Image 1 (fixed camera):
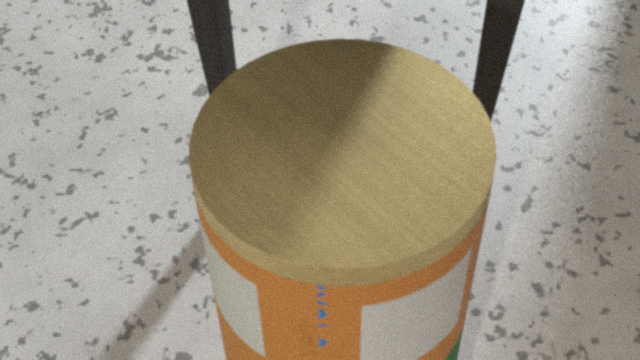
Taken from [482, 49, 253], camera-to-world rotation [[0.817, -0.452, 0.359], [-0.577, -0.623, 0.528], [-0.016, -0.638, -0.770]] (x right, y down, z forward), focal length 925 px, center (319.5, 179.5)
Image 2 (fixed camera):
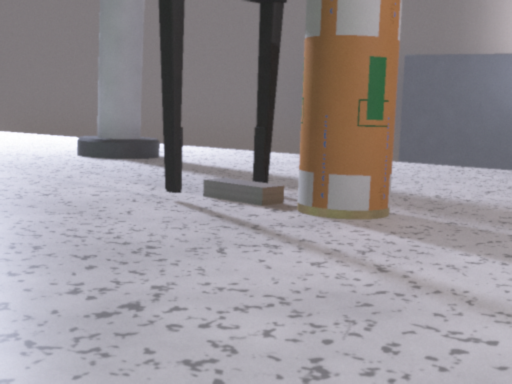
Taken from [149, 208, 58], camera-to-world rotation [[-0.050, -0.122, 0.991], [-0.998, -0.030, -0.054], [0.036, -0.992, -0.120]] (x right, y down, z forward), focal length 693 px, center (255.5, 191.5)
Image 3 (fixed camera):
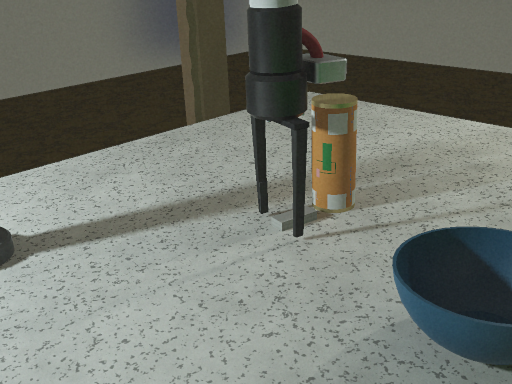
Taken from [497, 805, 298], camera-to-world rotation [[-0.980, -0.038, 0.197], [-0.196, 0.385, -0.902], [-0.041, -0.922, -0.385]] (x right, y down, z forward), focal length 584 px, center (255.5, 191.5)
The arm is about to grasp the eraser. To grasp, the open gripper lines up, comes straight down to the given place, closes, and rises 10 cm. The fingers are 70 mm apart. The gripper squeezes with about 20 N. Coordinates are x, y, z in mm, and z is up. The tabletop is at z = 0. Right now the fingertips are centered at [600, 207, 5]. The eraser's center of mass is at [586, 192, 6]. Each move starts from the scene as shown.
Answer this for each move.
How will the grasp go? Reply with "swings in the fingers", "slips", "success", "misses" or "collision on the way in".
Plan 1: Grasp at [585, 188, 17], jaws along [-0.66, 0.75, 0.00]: misses
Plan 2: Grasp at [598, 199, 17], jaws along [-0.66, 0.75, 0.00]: misses
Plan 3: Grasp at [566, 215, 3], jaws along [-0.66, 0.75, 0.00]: collision on the way in
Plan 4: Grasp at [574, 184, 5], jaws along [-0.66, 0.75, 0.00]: success
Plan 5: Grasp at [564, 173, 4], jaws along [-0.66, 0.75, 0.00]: collision on the way in
